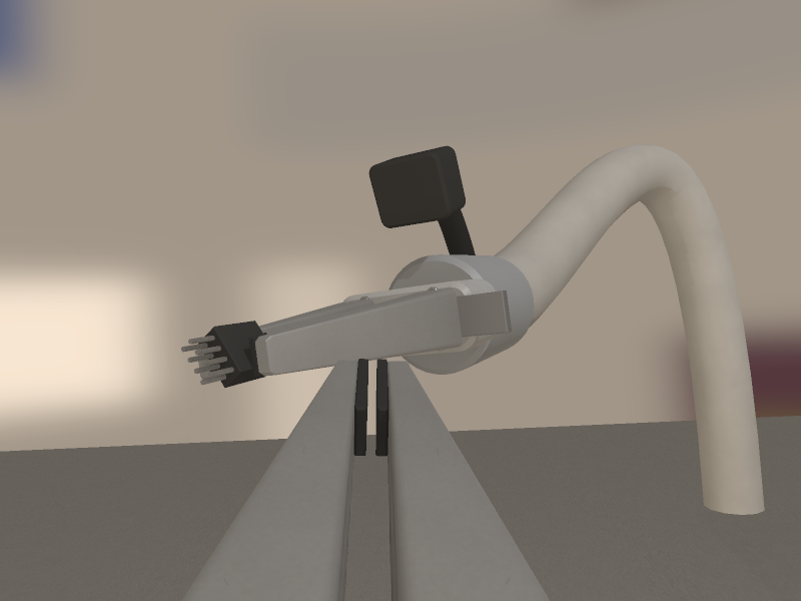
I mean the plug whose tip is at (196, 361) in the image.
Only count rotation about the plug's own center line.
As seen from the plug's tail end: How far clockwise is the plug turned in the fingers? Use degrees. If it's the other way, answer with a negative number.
31
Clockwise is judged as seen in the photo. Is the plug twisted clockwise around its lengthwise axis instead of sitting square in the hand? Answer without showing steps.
No
